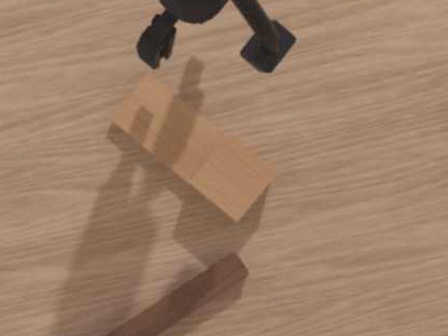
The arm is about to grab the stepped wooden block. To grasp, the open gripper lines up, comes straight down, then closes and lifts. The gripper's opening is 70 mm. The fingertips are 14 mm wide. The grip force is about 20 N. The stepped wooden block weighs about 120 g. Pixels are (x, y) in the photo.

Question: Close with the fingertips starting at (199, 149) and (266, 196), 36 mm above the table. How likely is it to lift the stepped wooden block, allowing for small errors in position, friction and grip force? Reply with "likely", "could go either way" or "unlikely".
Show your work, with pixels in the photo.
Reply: Way in: clear.
The fingers overlap it by 9 mm from their tips.
Width at the pads: 53 mm
Once gripped, the pads press on it about 5° from head-on.
Weight: about 120 g
Center of mass: (208, 160), 27 mm horizontally from the middle of where it's gripped
The pads can hold that.
Answer: likely
